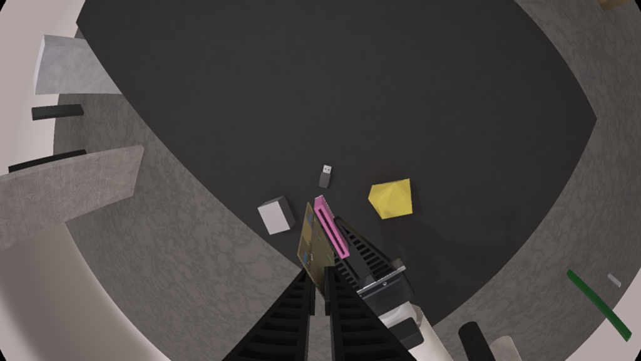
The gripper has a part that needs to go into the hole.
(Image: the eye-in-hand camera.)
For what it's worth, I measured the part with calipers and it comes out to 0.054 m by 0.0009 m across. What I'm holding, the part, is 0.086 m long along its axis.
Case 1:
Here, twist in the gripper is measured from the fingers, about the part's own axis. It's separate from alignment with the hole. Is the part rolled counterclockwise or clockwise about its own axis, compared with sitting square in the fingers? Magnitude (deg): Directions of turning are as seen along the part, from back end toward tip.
24 degrees counterclockwise
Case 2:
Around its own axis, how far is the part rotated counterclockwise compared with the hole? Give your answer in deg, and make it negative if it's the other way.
-3
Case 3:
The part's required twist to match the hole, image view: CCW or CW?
CCW
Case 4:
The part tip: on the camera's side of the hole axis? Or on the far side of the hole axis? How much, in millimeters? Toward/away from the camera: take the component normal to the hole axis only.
14.9 mm to the camera's side
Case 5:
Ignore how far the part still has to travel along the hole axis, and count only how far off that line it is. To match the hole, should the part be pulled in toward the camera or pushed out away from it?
Pushed out
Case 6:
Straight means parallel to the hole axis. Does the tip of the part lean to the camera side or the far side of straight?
It leans to the camera side, by 2°.
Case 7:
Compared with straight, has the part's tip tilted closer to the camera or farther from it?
Closer to the camera.
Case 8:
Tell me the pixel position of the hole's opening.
[332, 233]
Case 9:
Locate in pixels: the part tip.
[321, 228]
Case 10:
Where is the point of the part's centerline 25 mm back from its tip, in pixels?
[321, 241]
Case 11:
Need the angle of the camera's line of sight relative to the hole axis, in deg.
24
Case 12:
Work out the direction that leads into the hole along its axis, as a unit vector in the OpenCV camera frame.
[0.01, -0.18, 0.98]
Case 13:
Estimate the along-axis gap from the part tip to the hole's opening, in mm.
23.2
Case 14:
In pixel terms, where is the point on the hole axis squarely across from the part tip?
[333, 243]
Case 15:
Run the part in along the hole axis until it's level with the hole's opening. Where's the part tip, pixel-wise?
[321, 219]
